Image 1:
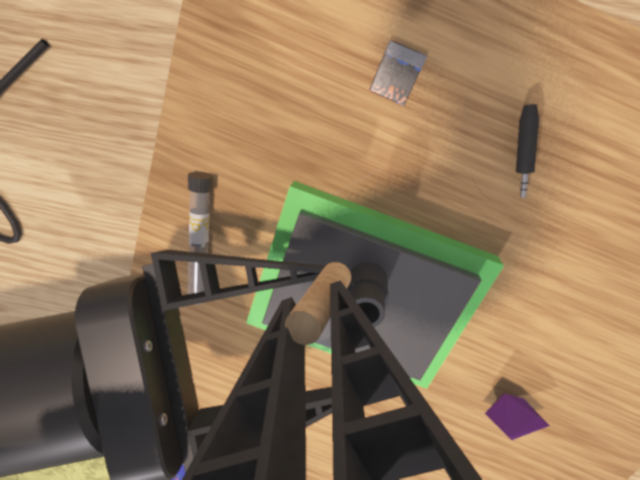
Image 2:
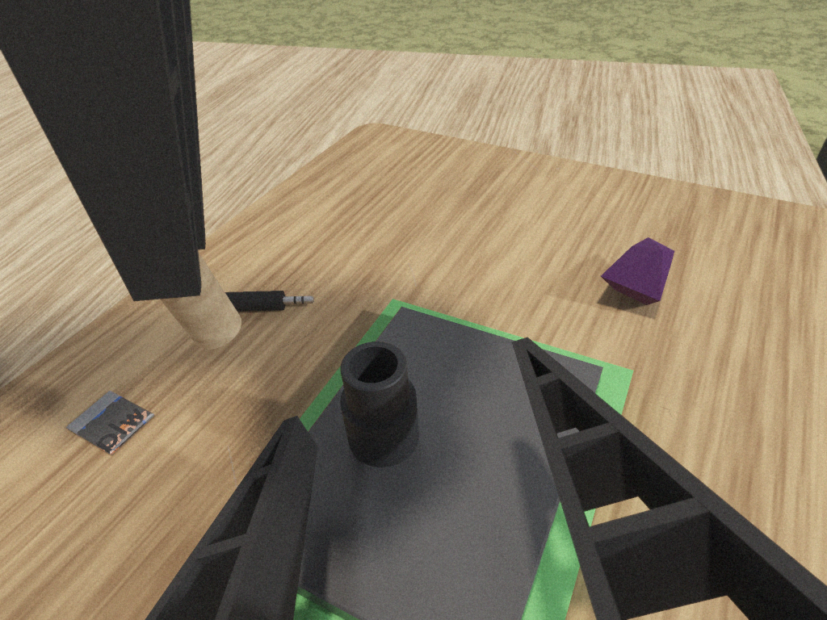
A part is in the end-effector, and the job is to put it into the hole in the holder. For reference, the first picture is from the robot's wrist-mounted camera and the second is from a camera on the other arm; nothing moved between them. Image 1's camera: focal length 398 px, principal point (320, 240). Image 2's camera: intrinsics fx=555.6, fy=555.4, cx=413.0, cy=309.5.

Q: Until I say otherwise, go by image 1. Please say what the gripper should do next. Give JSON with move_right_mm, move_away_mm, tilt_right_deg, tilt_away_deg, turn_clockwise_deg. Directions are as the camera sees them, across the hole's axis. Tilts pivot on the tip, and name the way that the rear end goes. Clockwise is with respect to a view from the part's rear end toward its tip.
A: {"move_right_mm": 14.9, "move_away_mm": 32.4, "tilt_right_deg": 9, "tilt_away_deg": 5, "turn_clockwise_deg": 0}
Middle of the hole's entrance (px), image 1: (366, 313)
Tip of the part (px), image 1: (336, 276)
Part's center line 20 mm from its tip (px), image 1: (323, 297)
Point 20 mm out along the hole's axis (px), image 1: (365, 338)
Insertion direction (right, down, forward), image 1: [0.13, -0.40, 0.91]
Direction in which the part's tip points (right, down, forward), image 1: [0.29, -0.30, 0.91]
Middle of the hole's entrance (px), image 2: (373, 364)
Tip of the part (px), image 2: (217, 328)
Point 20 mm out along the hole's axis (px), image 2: (365, 311)
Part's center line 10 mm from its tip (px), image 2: (198, 301)
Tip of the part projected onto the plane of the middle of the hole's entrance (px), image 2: (242, 391)
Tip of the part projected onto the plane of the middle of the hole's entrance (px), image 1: (341, 251)
